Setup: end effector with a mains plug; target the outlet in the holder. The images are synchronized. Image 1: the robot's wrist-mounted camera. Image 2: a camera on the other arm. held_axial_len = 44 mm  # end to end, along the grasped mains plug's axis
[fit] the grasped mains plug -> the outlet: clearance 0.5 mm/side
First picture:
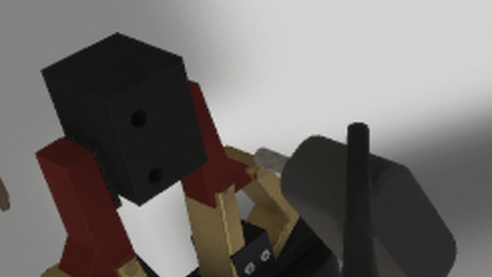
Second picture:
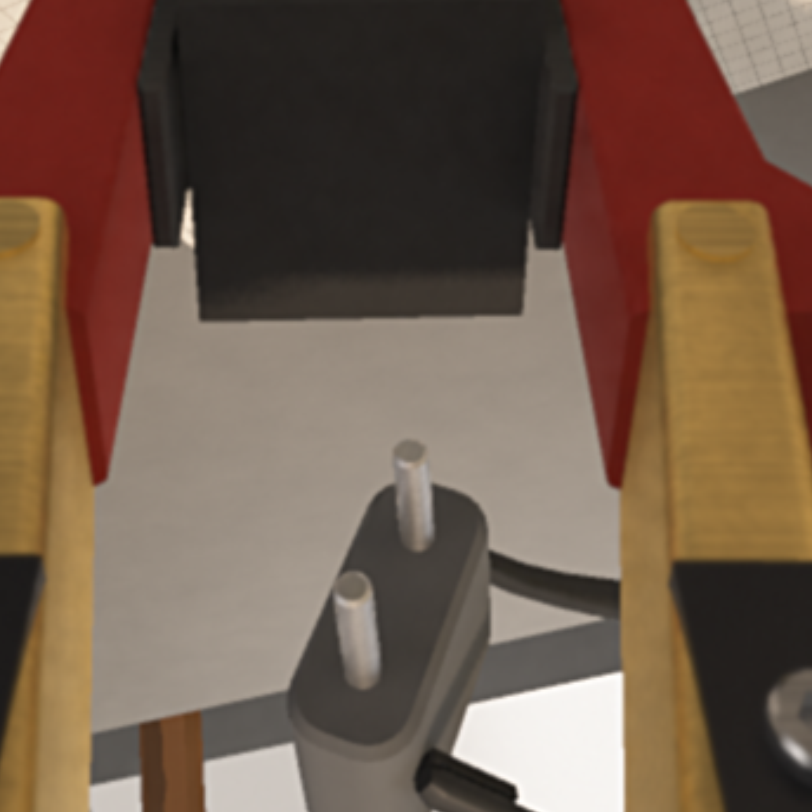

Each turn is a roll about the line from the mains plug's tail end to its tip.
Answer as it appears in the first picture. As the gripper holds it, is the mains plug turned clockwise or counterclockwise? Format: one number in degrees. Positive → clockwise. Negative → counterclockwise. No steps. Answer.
-29
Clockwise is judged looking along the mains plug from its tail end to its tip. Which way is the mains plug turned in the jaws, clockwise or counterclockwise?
Counterclockwise
